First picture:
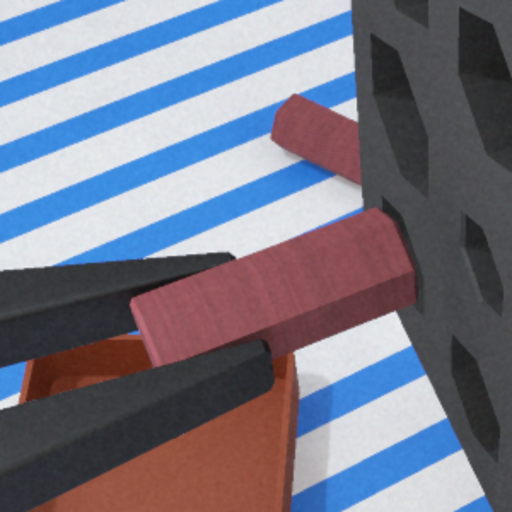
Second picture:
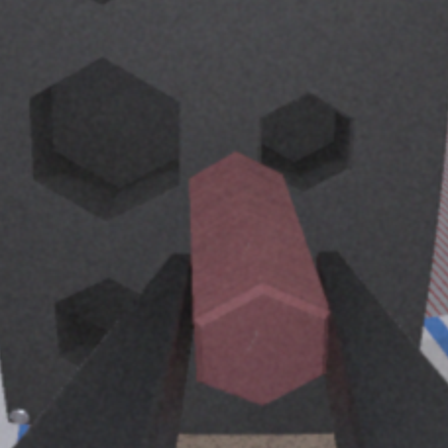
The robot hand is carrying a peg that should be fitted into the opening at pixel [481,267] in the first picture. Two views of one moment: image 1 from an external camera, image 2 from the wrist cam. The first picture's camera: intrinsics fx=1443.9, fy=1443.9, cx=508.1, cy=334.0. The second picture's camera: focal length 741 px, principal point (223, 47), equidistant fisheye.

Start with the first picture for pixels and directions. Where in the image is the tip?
(400, 253)
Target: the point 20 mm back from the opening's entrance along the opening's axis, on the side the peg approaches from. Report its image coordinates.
(406, 291)
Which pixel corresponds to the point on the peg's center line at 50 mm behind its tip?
(216, 323)
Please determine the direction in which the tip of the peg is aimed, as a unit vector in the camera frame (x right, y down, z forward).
[0.89, -0.37, 0.27]
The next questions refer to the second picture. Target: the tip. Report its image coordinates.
(236, 199)
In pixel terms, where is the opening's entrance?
(306, 145)
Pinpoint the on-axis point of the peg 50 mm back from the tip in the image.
(253, 299)
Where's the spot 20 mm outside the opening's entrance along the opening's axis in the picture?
(315, 170)
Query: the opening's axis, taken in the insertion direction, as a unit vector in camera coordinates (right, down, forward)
[0.00, -0.17, 0.98]
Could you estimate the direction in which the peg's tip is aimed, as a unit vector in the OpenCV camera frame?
[-0.05, -0.20, 0.98]
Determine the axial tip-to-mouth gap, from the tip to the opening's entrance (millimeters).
14.2 mm
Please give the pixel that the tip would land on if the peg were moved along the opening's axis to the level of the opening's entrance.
(235, 180)
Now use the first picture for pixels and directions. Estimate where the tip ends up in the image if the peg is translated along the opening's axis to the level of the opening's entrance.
(450, 237)
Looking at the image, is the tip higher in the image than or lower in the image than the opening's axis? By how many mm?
Higher, 9.7 mm
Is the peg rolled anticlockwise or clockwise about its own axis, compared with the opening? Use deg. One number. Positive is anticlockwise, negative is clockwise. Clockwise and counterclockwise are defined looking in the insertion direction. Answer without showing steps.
2
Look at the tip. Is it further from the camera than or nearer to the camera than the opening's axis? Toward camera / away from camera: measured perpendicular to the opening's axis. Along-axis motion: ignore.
Further
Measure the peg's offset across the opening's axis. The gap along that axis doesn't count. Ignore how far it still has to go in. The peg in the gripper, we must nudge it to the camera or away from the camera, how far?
To the camera, 19.3 mm.
